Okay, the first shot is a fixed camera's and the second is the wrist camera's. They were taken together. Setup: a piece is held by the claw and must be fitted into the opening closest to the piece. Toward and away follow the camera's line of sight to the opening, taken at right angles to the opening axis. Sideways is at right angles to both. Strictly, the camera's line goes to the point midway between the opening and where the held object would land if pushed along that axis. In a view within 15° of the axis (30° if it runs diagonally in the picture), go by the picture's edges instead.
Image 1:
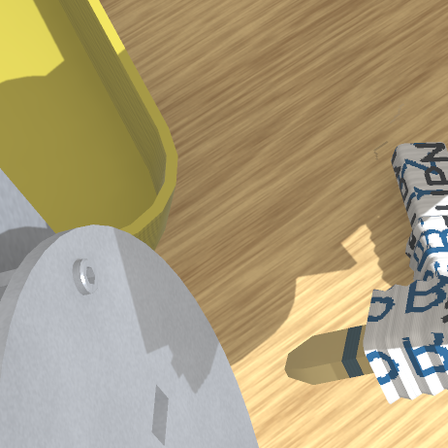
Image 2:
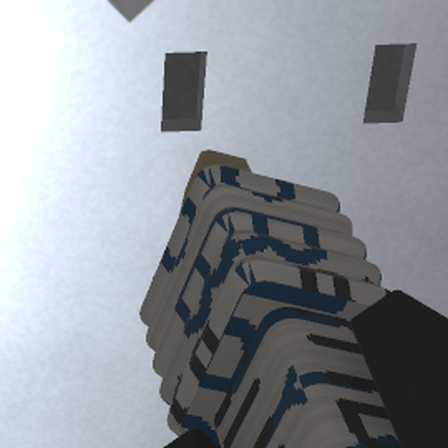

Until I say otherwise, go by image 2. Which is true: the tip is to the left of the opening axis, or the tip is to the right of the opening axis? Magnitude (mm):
left, 1.4 mm
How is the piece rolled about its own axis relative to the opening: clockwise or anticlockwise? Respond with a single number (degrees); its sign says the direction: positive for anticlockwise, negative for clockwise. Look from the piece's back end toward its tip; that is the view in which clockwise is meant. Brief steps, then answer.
Across its tip, its midline runs from (192, 170) to (209, 174)
Matched to the opening, that would run from (192, 172) to (210, 171)
So it's rolled about 17° clockwise
Final answer: -17
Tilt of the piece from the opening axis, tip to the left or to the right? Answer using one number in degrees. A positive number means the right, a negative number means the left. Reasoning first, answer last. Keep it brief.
Tip at (201, 172)
30 mm back along its center line: (276, 359)
If it were straight, that would be at (276, 359)
The difference has a component of 0.0 px to the left
At about 13.79 px/mm, that's 0.0 / 13.79 = 0.0 mm
Its back end leans asin(0.0 / 30) = 0° that way
Final answer: 0
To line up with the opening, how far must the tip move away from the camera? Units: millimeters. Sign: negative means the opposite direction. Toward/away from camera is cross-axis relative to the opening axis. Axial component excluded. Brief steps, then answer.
Image 2: tip at (201, 172), opening at (183, 92)
Image 1: tip at (288, 365), opening at (160, 415)
Let g be the gap along the axis, d the offset away from image 2's camera, and s the offset to the right in image 2
s ≈ -1.4 mm
In image 2 it looks 7.5 mm out along the axis: 0.44 g + 0.9 d + 0.01 s = 7.5
In image 1 it looks 22.1 mm out along the axis: 0.91 g - 0.09 d + 0.41 s = 22.1
Solving: g = 24.6 mm, d = -3.7 mm
Final answer: +3.7
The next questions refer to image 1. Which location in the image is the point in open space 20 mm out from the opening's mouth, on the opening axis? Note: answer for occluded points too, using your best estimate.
(268, 393)
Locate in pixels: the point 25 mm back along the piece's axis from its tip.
(435, 335)
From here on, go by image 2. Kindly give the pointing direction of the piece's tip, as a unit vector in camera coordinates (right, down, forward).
[-0.07, -0.57, 0.82]
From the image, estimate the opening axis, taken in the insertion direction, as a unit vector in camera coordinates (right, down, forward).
[-0.07, -0.57, 0.82]
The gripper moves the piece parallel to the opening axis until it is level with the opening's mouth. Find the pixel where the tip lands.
(160, 70)
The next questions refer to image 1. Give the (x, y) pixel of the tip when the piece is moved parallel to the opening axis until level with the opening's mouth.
(154, 392)
